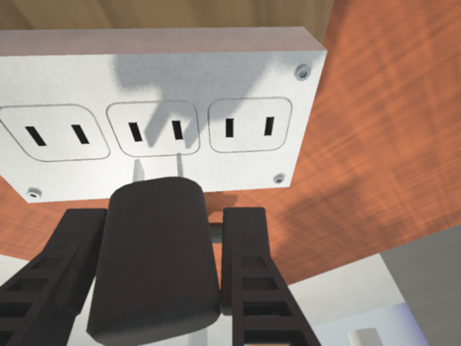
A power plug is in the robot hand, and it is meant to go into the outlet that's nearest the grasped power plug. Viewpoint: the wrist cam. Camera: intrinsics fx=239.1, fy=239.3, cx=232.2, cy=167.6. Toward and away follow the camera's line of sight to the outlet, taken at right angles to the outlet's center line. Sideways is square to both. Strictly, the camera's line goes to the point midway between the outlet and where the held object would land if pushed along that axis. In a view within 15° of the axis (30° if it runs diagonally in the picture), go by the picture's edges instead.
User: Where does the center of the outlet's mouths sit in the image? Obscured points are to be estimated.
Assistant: [156, 131]
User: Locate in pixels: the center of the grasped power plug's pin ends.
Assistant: [160, 162]
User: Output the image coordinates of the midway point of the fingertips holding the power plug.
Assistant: [168, 215]
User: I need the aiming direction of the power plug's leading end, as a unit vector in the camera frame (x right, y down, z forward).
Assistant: [-0.21, -0.70, 0.68]
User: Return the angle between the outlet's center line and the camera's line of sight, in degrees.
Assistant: 38°
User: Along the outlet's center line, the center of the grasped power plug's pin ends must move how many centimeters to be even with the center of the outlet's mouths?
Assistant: 0.45 cm
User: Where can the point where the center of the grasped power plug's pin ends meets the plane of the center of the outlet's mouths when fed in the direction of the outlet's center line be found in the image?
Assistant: [161, 153]
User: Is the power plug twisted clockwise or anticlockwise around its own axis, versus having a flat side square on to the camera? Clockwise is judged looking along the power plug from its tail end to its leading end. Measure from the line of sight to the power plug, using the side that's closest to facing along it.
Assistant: Anticlockwise
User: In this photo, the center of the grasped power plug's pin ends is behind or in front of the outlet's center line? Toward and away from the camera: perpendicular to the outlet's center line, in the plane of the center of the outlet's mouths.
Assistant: Behind
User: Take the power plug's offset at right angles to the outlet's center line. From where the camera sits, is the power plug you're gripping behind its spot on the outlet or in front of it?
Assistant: Behind
